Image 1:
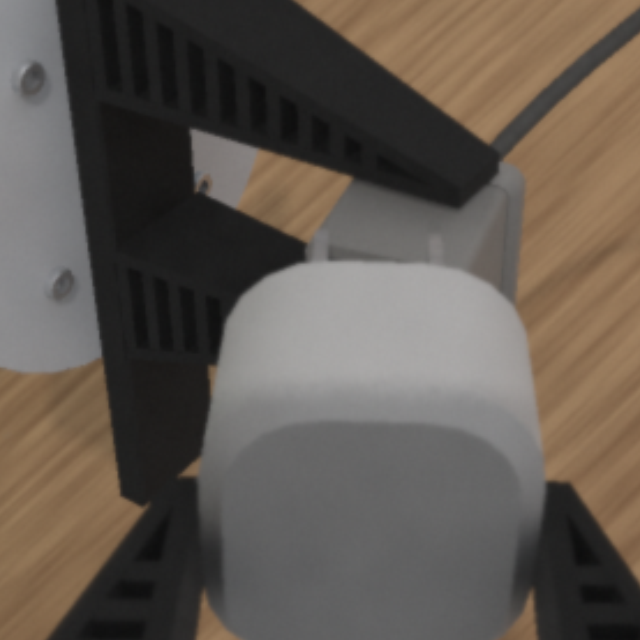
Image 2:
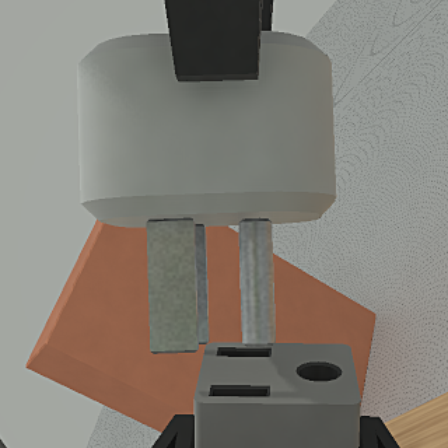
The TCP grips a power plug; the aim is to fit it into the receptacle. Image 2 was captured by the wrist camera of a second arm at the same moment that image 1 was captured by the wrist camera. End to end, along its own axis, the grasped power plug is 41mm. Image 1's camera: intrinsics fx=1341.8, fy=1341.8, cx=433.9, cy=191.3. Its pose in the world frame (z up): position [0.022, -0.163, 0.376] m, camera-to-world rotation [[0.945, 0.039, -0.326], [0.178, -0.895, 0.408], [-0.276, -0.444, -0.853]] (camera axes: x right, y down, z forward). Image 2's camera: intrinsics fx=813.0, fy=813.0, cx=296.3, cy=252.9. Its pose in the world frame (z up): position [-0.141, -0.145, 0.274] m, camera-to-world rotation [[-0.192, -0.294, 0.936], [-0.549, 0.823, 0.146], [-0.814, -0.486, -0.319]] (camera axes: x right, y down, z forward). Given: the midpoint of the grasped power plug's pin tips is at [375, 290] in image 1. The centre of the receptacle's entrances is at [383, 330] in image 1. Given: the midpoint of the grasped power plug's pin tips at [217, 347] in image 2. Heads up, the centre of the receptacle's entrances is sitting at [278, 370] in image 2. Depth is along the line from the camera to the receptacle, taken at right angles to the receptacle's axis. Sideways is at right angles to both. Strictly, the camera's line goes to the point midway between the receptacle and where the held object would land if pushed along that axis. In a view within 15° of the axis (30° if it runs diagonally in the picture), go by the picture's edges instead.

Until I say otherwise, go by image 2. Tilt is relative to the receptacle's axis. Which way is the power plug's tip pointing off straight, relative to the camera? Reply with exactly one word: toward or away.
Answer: toward
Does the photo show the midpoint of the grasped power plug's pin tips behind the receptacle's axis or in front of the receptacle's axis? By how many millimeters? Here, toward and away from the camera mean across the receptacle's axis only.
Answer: 0.5 mm behind
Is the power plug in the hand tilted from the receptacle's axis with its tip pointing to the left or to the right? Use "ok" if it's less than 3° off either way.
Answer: ok
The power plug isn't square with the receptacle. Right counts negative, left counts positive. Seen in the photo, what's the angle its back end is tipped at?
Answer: 2°
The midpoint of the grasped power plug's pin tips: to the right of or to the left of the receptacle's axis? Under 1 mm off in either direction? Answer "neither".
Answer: Left
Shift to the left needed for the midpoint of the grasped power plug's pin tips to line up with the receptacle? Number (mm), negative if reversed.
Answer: -8.6
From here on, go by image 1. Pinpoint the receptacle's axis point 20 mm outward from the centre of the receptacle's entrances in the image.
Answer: [322, 439]
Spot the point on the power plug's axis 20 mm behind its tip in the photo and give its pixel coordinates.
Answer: [373, 401]
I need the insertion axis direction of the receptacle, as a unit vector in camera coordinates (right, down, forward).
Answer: [0.30, -0.51, 0.81]
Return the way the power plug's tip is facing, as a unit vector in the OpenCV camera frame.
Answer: [-0.03, -0.50, 0.86]
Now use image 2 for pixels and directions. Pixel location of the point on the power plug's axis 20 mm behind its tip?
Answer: [213, 206]
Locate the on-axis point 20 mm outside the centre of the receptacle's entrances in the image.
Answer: [280, 236]
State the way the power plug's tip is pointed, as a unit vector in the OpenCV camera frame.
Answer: [0.03, 1.00, -0.03]
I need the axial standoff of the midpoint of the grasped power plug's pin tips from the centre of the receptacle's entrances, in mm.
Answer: 3.5
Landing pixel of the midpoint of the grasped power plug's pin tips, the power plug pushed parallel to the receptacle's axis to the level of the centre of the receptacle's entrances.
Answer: [218, 369]
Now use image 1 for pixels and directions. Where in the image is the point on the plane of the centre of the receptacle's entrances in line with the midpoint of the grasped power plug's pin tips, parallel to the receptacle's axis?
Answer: [385, 274]
